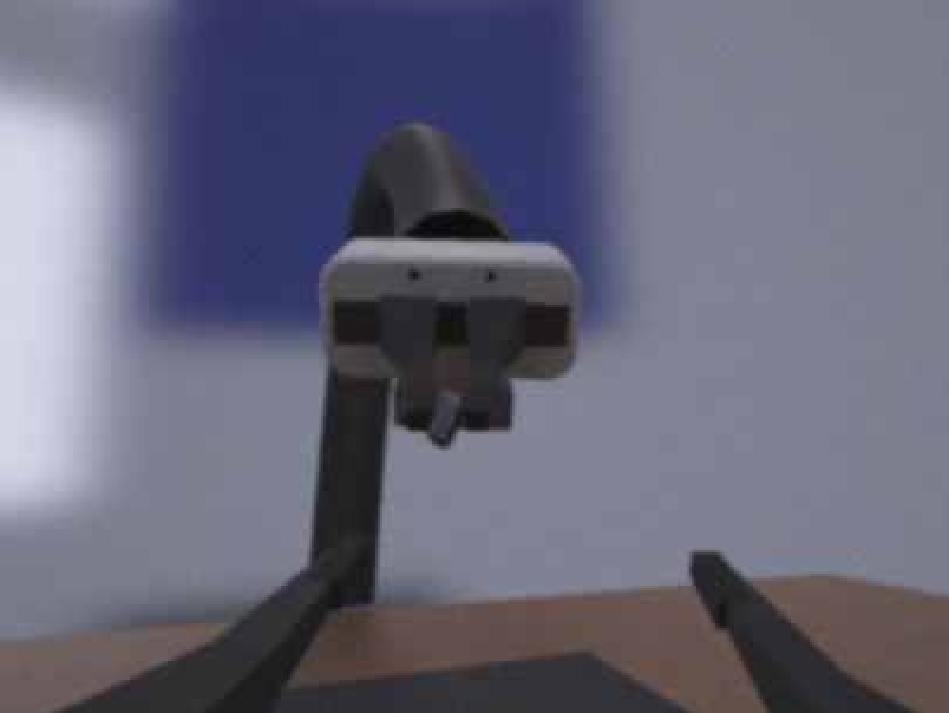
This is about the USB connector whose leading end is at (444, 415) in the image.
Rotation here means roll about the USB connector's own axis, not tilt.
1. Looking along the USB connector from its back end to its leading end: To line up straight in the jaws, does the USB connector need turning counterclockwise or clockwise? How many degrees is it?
Clockwise, 23°
